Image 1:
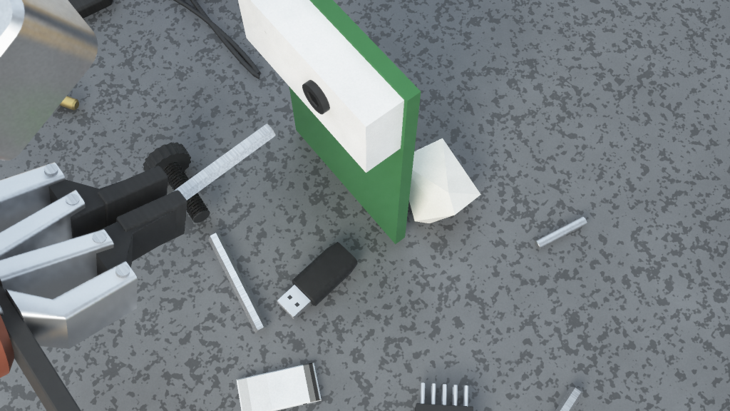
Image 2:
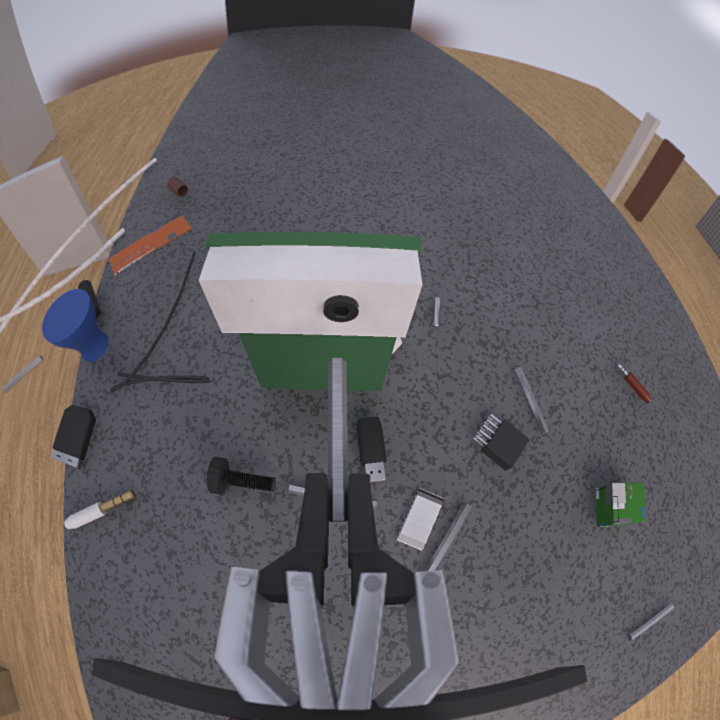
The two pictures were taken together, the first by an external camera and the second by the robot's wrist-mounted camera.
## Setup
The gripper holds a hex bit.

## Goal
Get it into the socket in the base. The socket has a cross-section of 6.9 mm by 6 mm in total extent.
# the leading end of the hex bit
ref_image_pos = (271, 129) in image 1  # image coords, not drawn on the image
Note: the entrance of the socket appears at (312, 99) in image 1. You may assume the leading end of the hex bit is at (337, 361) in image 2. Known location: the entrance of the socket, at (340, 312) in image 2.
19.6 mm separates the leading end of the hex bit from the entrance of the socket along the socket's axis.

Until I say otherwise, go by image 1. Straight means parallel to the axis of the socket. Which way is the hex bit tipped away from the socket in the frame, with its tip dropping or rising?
rising

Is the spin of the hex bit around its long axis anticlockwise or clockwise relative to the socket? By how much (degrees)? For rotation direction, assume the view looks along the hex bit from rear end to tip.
2 degrees anticlockwise

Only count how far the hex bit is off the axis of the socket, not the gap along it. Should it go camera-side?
Yes.
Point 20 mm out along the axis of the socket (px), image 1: (270, 127)
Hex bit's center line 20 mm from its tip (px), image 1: (229, 160)
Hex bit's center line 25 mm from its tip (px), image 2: (337, 427)
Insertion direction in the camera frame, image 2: [0.00, -0.88, 0.47]
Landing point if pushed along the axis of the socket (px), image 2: (338, 316)
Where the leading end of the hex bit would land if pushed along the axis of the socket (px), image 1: (312, 102)
